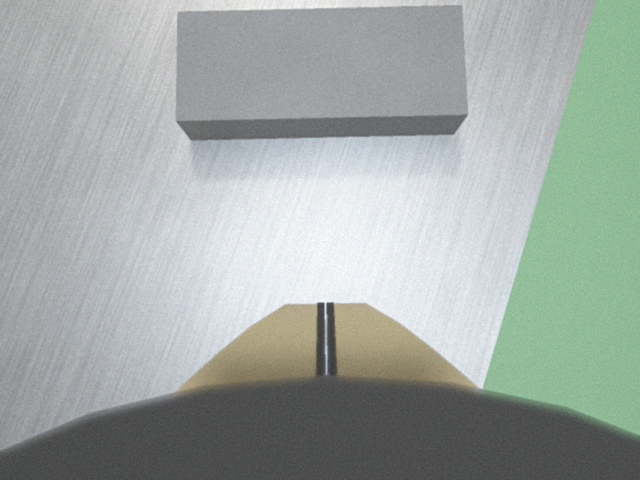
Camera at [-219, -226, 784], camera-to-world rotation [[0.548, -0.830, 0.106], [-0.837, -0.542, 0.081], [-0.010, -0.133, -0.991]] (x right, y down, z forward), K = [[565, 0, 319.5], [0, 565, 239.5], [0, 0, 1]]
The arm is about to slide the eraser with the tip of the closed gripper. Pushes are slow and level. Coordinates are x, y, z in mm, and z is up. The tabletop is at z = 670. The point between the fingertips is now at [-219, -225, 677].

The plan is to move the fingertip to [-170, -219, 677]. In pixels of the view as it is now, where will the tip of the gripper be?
[434, 89]

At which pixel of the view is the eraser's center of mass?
[320, 75]

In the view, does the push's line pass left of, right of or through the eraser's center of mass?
Right of it

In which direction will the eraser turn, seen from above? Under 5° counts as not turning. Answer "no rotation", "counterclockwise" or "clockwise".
counterclockwise

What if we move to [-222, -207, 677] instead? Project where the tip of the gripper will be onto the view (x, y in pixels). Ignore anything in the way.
[234, 277]
